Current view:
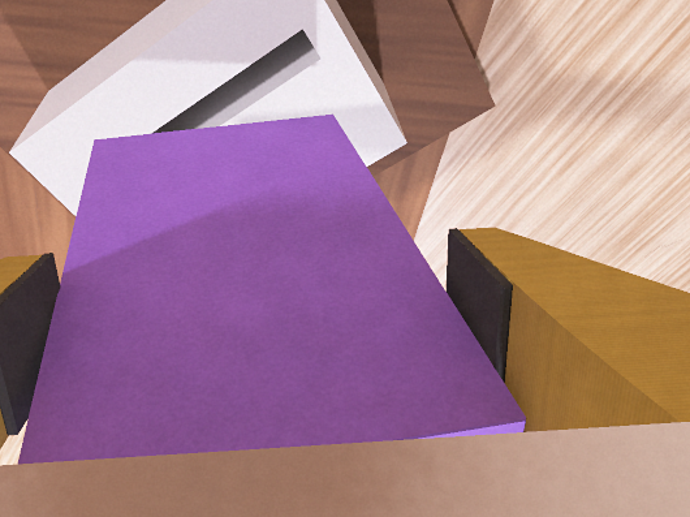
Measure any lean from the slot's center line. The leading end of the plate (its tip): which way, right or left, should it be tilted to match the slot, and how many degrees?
Right, 6°

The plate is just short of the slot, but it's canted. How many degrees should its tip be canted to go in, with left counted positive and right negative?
-6°

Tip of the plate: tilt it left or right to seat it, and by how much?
Right by 6°

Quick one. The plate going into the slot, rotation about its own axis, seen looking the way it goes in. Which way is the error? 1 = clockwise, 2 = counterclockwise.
1

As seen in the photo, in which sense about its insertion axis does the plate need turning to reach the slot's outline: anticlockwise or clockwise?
anticlockwise

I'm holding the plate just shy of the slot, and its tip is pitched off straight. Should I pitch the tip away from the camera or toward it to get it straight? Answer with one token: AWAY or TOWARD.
TOWARD

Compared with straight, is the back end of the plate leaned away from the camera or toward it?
Toward the camera
